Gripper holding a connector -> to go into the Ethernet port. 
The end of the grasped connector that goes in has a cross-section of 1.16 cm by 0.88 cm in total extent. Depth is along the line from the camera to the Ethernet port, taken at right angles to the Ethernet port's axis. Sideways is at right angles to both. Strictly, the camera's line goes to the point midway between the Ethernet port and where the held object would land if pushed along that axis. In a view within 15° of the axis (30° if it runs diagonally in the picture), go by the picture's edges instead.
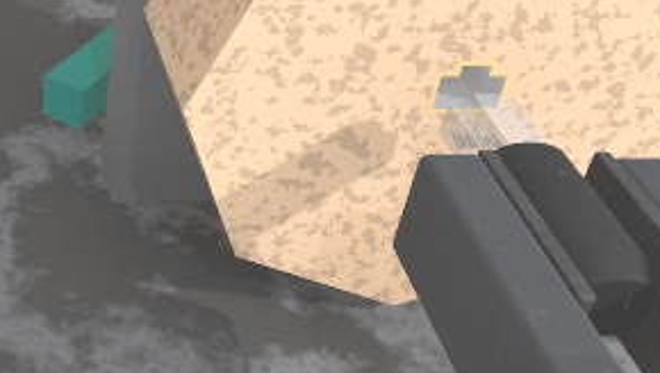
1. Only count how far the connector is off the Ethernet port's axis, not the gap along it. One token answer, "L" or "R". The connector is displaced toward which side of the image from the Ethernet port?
L

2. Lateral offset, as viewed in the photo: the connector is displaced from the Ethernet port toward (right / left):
Left

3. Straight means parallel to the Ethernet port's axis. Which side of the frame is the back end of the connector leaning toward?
Left

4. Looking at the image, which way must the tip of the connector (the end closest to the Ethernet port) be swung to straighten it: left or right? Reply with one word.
left
